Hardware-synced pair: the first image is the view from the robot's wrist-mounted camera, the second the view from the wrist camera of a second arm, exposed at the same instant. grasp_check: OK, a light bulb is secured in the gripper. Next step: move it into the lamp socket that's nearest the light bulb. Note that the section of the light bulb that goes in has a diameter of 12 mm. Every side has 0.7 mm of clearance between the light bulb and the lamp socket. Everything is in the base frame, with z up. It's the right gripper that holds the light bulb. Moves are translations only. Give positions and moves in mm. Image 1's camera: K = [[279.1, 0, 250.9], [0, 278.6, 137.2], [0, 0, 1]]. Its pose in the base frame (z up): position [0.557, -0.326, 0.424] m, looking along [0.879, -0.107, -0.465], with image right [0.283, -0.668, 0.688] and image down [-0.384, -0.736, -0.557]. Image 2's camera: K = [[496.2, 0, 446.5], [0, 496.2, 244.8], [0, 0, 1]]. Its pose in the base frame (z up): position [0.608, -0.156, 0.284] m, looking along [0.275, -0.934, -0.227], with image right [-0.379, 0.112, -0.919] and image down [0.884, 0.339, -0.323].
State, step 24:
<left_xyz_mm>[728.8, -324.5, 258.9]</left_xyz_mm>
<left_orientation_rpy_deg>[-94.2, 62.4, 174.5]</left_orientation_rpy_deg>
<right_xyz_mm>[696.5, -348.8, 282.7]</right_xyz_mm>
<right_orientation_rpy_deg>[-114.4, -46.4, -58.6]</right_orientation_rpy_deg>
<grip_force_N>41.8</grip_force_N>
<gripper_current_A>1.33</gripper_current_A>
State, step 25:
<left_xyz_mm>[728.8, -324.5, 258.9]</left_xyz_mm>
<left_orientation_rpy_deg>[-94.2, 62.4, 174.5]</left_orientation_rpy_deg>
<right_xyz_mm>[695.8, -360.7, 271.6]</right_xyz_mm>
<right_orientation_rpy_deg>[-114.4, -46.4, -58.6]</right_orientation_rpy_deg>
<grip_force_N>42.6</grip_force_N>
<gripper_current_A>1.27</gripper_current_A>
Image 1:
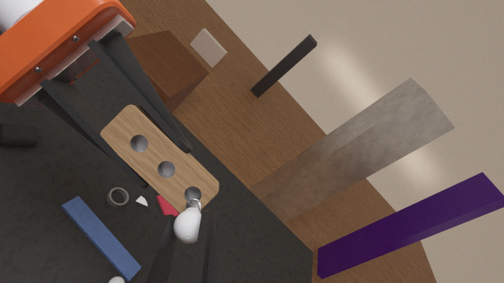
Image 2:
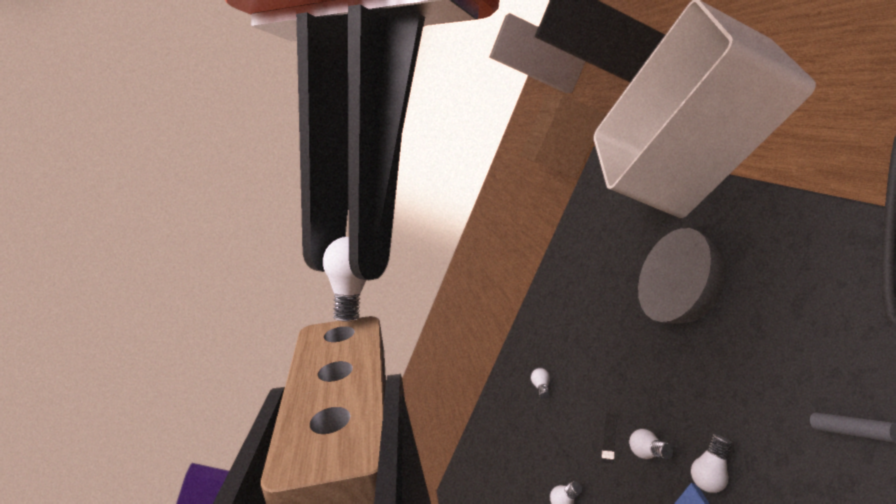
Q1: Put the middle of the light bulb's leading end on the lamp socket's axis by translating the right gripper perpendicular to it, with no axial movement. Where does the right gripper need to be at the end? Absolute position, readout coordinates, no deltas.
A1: [697.4, -354.9, 274.6]

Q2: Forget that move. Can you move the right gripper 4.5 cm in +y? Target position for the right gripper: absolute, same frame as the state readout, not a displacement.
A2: [695.8, -315.7, 271.6]
